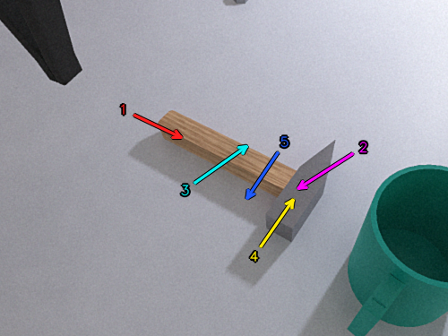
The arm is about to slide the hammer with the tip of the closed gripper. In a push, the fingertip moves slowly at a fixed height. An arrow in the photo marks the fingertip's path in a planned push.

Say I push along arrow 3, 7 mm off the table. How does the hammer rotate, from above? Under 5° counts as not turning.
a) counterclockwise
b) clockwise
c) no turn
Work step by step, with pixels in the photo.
The push goes from (194, 182) to (246, 146).
In the photo, it goes mostly right.
The center of mass is at (295, 190).
The push's line passes above the center of mass.
Pushing right, above the center of mass, turns it clockwise.
Answer: b
